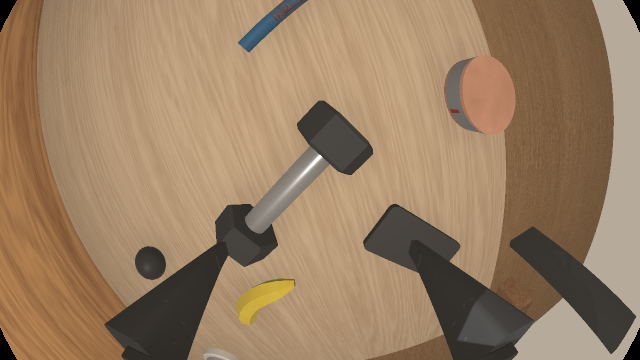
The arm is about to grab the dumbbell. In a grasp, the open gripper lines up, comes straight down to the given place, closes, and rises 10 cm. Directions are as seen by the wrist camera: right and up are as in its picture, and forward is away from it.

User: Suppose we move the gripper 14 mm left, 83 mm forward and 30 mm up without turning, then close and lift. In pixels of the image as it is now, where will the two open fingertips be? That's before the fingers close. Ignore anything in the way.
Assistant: [247, 191] and [362, 190]

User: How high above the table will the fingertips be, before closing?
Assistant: 29 mm

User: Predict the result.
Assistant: It slips out of the fingers as they lift.
